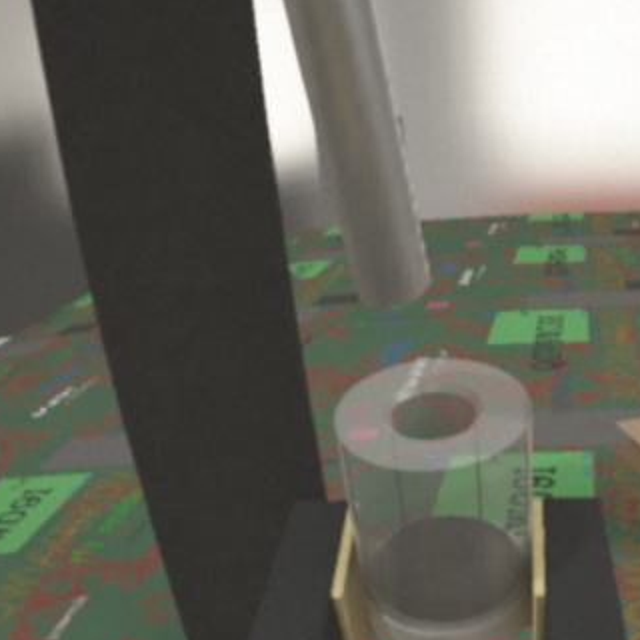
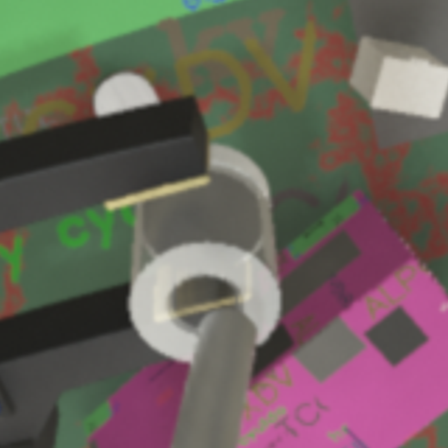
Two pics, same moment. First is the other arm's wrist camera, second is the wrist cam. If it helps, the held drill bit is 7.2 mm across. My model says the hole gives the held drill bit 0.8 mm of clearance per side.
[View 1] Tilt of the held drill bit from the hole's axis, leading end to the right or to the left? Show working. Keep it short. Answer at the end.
Leading end at x=395, y=292
20 mm back along its center line: x=351, y=104
If it were straight, that would be at x=377, y=94
The difference has a component of 26.2 px to the left
At about 11.63 px/mm, that's 26.2 / 11.63 = 2.3 mm
Its back end leans asin(2.3 / 20) = 7° that way, so its leading end points to the right
=> Right

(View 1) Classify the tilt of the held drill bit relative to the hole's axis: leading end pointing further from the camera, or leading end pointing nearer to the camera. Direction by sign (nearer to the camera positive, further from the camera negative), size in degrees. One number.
-6

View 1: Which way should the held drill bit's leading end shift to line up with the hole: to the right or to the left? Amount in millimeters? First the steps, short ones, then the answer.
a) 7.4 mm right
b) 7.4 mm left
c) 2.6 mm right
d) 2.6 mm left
Leading end at x=395, y=292, hole at x=432, y=409
Gap along the axis ≈ 11.4 mm
Pushed straight in, it lands at x=405, y=389
Its miss has a component of 25.1 px to the left
Scale that way ≈ 9.74 px/mm
Offset = 25.1 / 9.74 = 2.6 mm
=> c

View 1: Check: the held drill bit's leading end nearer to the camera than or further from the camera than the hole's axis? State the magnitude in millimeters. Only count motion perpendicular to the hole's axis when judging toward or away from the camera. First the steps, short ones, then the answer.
View 1: leading end at x=395, y=292, hole at x=432, y=409
View 2: leading end at x=229, y=329, hole at x=205, y=305
Let g be the gap along the axis, d the offset away from view 1's camera, and s the offset to the right in view 1
s ≈ -2.6 mm
In view 1 it looks 11.9 mm out along the axis: 0.83 g + 0.56 d + 0.01 s = 11.9
In view 2 it looks 2.9 mm across the axis (right is positive): 0.91 d + 0.41 s = 2.9
Solving: g = 11.4 mm, d = 4.4 mm
=> Further, 4.4 mm
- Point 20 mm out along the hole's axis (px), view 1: x=417, y=225
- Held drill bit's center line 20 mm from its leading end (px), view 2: x=209, y=423
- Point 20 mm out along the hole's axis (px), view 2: x=207, y=397
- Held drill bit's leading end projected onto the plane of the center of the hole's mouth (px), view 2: x=226, y=279

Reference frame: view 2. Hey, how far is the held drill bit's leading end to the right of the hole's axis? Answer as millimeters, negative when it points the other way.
3.0

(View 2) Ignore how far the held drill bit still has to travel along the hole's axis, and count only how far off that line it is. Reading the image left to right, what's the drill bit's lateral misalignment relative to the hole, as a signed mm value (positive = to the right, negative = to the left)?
+3.0 mm
